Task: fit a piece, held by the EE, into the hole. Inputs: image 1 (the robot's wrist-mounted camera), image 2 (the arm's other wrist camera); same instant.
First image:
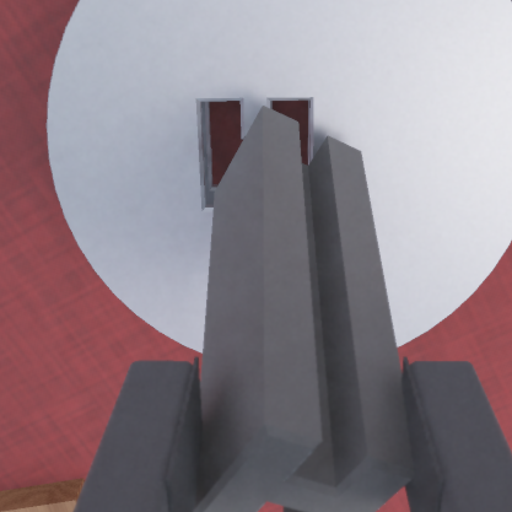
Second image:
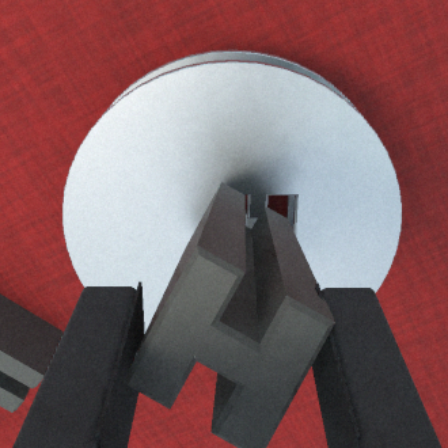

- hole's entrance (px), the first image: (255, 156)
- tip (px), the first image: (286, 169)
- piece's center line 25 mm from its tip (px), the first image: (288, 221)
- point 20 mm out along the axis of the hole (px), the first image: (253, 173)
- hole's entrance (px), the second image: (257, 229)
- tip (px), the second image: (236, 232)
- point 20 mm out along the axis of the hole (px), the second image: (259, 255)
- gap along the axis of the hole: 6.5 mm
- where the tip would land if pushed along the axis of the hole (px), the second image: (236, 224)
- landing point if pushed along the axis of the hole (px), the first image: (286, 164)
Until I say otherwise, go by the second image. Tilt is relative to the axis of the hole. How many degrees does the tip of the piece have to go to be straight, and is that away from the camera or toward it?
18°, toward the camera
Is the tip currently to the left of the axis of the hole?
yes
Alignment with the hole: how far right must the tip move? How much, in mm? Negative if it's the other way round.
8.9
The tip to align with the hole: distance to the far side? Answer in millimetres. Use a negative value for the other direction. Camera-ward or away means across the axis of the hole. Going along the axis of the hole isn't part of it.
2.9
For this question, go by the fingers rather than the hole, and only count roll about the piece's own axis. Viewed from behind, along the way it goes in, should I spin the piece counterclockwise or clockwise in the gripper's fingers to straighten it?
counterclockwise
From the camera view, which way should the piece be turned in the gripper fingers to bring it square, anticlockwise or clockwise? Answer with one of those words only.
anticlockwise
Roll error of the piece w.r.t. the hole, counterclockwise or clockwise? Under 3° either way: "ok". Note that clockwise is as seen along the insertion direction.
clockwise
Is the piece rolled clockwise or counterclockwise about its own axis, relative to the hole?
clockwise
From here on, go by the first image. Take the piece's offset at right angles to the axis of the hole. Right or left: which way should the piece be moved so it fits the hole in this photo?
left
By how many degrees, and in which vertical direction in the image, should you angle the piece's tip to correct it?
18° down
